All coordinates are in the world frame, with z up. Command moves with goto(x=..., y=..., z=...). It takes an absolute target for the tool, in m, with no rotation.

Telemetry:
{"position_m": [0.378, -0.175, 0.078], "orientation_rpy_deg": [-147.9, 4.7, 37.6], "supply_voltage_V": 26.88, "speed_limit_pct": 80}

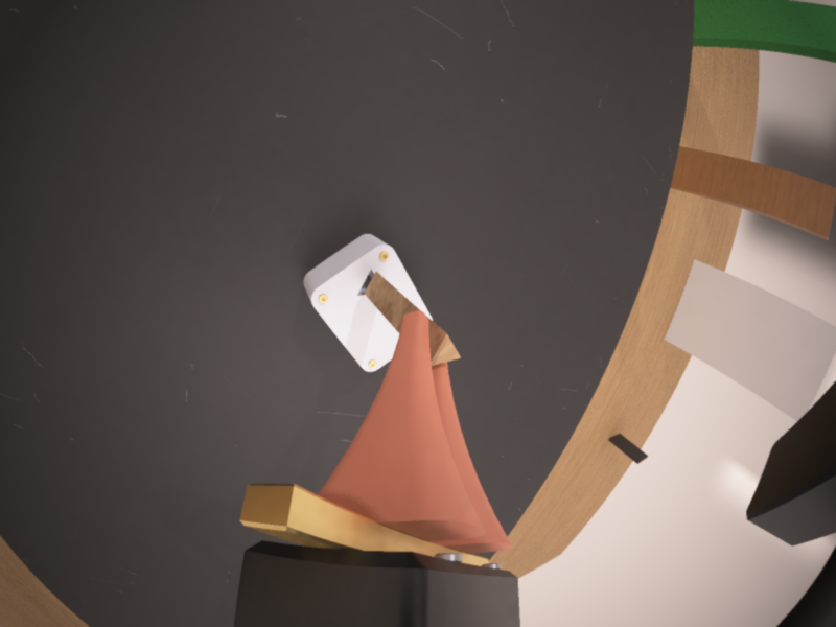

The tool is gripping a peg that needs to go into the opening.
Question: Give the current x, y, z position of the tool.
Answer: [0.378, -0.175, 0.078]

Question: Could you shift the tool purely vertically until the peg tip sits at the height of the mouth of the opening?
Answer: goto(x=0.378, y=-0.175, z=0.073)

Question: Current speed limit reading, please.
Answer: 80%
